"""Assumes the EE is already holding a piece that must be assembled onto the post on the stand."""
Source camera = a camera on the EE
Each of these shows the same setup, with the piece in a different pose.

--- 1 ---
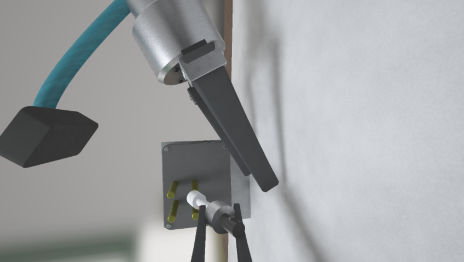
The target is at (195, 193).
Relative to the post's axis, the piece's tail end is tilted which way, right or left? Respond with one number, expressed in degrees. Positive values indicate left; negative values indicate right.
-21.2

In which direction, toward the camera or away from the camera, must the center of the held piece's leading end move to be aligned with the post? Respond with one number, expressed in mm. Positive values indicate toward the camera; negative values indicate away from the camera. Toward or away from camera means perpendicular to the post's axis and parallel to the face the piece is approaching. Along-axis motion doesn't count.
0.0

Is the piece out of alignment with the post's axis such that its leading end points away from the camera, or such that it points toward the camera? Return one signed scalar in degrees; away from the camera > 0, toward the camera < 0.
-0.3
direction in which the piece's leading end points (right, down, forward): [-0.52, 0.01, 0.85]

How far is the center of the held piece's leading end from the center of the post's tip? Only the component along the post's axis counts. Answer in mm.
Hard to tell from this far: roughly 1 to 23 mm. A closer look would settle it.

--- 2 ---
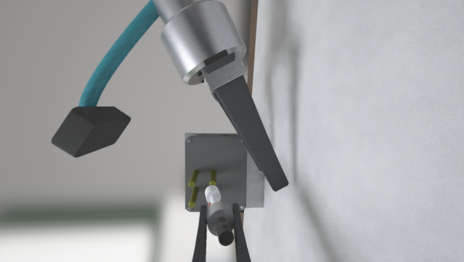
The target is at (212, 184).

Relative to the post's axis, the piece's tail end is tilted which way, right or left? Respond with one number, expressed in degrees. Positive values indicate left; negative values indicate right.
-7.8

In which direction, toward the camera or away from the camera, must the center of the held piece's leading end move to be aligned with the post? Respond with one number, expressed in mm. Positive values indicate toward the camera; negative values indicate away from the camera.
-3.0

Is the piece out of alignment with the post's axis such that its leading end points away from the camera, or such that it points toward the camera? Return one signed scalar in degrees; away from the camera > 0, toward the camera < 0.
+0.6
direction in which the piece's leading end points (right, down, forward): [-0.21, -0.07, 0.98]

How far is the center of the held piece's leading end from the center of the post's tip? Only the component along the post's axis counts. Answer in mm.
Hard to tell from this far: roughly 17 to 41 mm. A closer look would settle it.

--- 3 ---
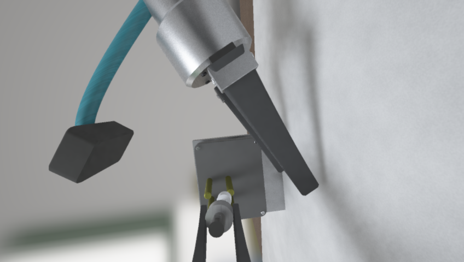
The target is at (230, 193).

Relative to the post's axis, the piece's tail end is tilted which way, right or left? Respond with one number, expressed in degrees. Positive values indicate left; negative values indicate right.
+4.6

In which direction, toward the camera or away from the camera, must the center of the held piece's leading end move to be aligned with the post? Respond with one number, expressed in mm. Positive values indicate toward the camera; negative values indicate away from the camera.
+0.1

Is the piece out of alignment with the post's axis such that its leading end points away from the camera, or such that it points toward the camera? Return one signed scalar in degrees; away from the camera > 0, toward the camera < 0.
+9.5
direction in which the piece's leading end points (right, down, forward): [0.03, 0.08, 1.00]

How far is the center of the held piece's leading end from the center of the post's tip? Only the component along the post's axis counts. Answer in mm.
Hard to tell from this far: roughly 0 to 20 mm. A closer look would settle it.

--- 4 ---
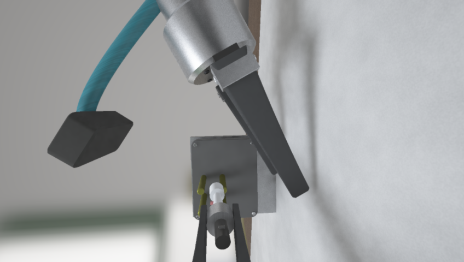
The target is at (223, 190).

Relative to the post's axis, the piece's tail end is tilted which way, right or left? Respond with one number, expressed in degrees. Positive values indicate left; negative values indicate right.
-3.0

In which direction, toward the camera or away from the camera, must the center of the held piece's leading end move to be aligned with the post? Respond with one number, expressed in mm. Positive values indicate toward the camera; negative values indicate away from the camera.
-7.0

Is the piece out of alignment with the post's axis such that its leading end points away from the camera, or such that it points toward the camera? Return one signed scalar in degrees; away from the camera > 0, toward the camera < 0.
-4.4
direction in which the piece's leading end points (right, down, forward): [-0.13, -0.14, 0.98]

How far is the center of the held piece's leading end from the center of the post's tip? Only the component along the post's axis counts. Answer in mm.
Hard to tell from this far: roughly 1 to 24 mm. A closer look would settle it.

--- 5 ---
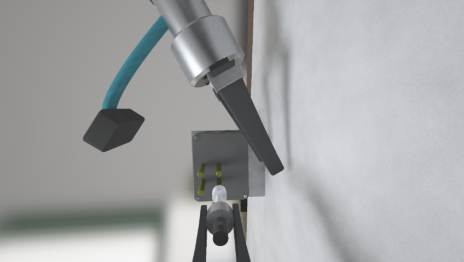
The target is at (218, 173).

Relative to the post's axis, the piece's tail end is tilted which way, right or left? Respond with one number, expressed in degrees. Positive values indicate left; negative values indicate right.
0.0

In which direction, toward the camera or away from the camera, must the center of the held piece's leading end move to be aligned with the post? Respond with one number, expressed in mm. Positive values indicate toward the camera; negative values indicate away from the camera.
0.0

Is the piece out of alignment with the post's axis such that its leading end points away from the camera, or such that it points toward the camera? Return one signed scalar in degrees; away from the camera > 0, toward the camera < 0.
0.0
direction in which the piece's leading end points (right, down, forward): [-0.07, -0.07, 1.00]

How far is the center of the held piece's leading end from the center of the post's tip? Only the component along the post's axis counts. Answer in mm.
Hard to tell from this far: roughly 45 to 72 mm. A closer look would settle it.

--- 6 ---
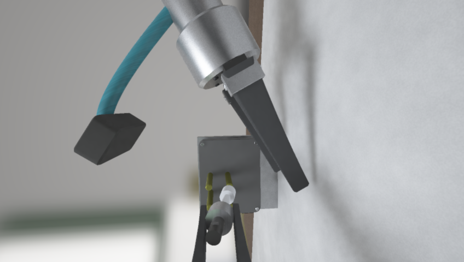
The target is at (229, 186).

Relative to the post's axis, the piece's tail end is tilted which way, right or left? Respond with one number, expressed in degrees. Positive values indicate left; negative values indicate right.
+10.1

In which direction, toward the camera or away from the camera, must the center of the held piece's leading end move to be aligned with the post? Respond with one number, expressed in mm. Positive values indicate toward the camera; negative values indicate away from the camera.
-6.1

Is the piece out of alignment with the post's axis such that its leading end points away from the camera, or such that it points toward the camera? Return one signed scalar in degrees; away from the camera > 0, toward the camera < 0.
+1.9
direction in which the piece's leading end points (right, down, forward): [0.11, -0.06, 0.99]

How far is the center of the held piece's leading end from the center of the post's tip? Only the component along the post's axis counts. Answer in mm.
Hard to tell from this far: roughly 17 to 41 mm. A closer look would settle it.

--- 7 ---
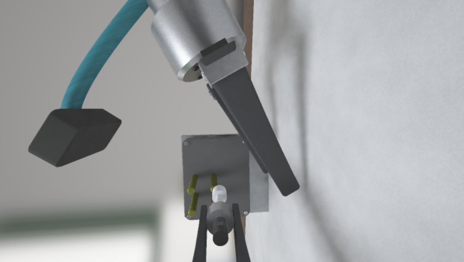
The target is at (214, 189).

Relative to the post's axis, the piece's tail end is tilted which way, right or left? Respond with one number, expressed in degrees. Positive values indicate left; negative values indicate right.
+1.2

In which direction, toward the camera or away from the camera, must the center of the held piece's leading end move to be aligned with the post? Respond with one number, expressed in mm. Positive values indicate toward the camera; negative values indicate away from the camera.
-1.8

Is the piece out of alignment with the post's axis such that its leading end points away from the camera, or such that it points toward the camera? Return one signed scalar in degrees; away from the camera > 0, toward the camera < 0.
0.0
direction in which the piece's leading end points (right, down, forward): [-0.07, -0.07, 1.00]

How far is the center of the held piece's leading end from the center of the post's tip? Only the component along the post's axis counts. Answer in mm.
Hard to tell from this far: roughly 0 to 21 mm. A closer look would settle it.

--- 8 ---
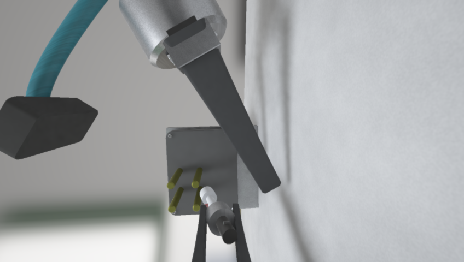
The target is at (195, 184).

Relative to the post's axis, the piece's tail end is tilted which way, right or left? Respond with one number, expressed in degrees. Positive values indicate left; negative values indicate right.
-12.6

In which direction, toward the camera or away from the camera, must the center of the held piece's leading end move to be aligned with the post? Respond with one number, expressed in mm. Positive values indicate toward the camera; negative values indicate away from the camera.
+5.1

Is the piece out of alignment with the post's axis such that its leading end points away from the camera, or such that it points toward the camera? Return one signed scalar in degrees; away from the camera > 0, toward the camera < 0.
+5.2
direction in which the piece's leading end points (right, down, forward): [-0.30, -0.05, 0.95]
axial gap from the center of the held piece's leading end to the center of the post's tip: 1.6 mm
